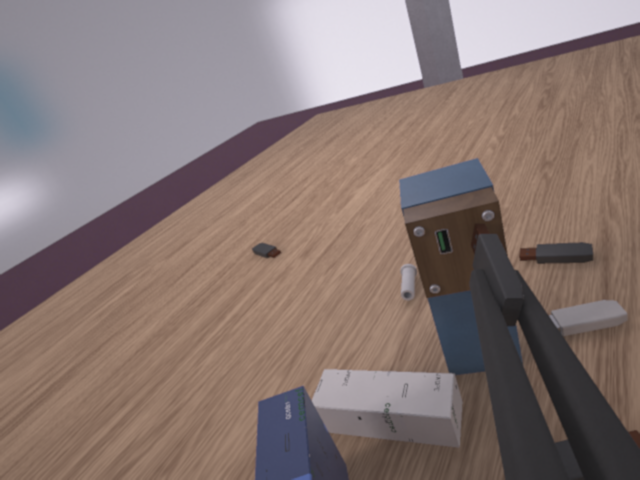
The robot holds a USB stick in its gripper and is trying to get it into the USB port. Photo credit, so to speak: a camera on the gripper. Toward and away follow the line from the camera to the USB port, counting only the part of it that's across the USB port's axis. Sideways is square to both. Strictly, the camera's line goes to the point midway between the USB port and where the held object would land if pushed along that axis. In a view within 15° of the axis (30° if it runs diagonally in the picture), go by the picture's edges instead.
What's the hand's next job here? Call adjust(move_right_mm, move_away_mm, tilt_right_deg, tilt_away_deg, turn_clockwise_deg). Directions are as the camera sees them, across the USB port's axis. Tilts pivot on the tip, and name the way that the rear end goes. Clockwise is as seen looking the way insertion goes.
adjust(-15.0, -0.1, -1, -5, -17)

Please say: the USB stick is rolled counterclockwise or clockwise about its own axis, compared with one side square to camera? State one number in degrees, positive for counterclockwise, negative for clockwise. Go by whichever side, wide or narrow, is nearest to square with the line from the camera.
-26
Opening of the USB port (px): [443, 241]
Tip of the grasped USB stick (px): [477, 234]
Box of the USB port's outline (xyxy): [435, 229, 451, 253]
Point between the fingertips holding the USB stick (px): [492, 275]
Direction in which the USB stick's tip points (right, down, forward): [0.08, -0.57, 0.81]
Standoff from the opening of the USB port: 1.7 mm
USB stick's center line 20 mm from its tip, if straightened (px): [487, 258]
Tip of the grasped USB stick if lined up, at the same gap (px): [444, 243]
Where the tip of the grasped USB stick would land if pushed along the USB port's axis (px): [476, 232]
